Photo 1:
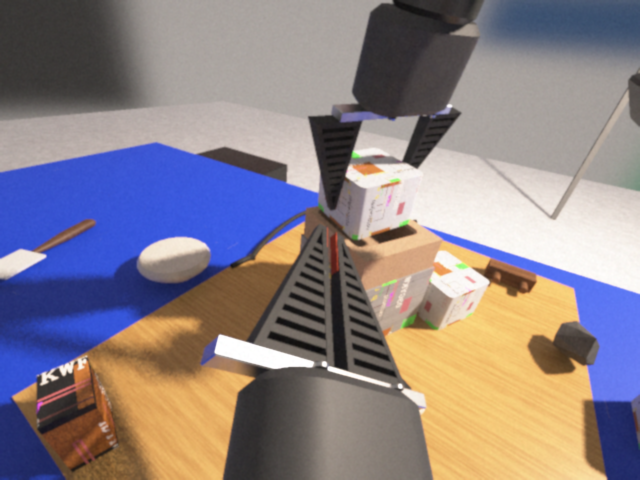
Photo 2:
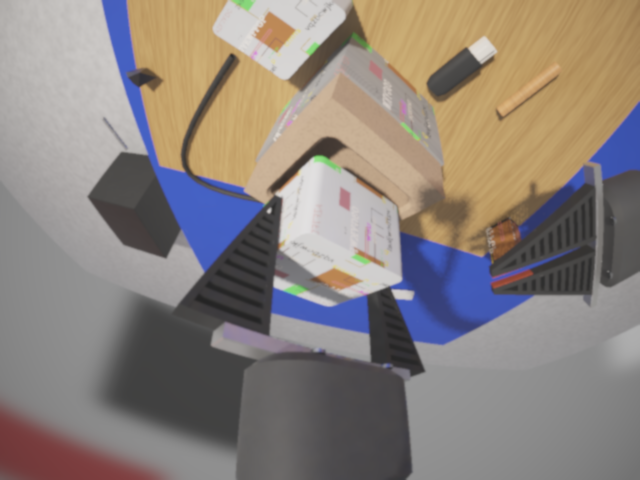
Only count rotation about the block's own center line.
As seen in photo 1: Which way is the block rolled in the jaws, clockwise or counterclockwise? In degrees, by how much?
0°

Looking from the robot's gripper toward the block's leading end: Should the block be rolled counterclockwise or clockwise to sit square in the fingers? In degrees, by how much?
0°

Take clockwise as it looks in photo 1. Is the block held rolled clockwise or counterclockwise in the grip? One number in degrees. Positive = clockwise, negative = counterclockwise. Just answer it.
0

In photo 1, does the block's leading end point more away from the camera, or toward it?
away
